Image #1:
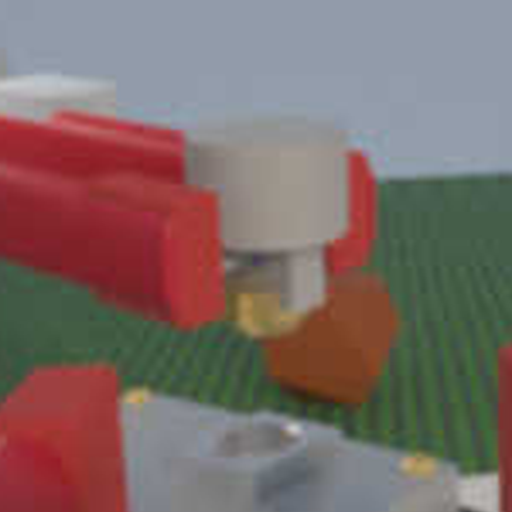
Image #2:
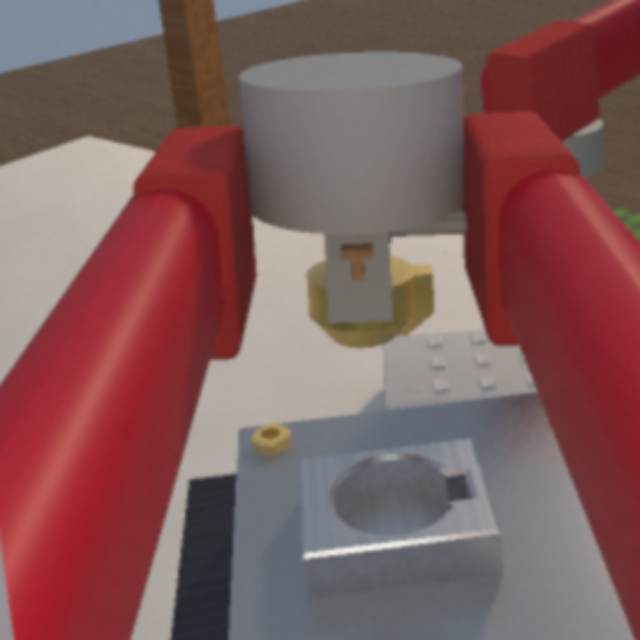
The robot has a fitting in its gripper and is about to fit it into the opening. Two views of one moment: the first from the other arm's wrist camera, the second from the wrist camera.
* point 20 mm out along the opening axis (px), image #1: [249, 337]
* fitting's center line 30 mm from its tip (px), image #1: [266, 165]

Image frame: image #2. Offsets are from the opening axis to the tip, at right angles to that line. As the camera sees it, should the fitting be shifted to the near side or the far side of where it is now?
the near side

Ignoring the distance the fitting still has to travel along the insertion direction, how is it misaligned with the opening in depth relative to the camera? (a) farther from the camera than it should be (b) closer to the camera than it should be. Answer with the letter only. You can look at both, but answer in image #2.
a

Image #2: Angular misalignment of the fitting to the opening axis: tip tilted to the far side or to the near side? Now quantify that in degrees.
near side, 5 degrees
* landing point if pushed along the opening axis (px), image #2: [377, 474]
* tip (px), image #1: [272, 327]
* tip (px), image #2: [363, 334]
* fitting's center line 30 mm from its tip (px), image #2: [353, 115]
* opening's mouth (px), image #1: [257, 438]

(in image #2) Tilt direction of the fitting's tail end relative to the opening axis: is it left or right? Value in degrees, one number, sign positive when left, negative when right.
-3

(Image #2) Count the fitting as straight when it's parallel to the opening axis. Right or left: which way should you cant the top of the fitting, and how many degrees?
Left, 3 degrees
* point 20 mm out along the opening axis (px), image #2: [381, 363]
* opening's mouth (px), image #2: [393, 492]
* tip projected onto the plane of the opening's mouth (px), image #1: [280, 439]
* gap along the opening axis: 22 mm

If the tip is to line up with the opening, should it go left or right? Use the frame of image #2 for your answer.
right

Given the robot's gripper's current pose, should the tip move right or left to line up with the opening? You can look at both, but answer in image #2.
right
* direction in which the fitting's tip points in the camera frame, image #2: [0.05, 0.97, 0.23]
